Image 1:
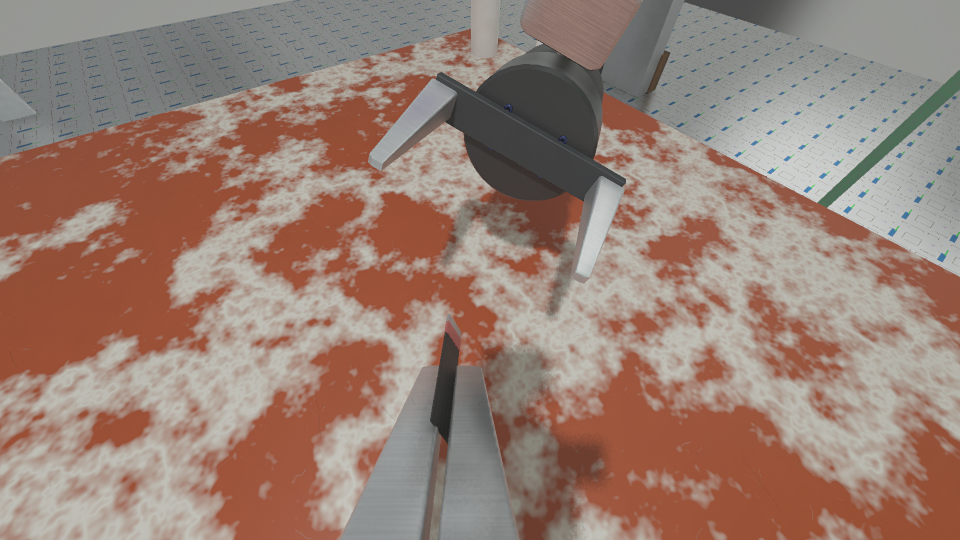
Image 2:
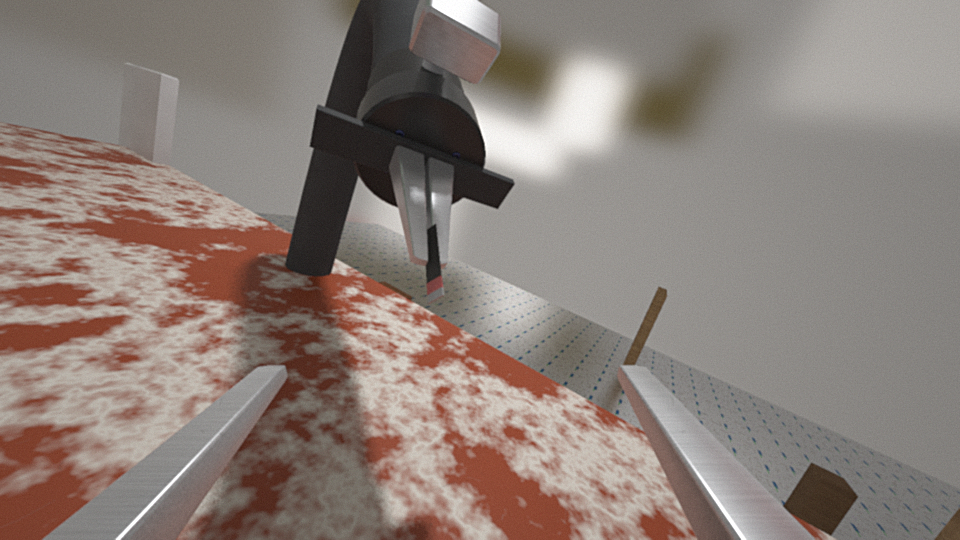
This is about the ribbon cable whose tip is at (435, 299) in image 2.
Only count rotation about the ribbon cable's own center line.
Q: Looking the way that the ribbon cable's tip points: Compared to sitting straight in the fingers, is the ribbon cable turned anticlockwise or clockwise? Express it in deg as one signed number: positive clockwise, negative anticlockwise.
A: -27

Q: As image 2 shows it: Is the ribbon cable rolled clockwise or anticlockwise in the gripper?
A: clockwise

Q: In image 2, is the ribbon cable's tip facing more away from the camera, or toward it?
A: toward

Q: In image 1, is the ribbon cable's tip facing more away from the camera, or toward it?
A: away

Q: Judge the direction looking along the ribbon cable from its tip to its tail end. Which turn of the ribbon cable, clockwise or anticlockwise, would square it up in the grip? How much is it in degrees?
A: 27° anticlockwise
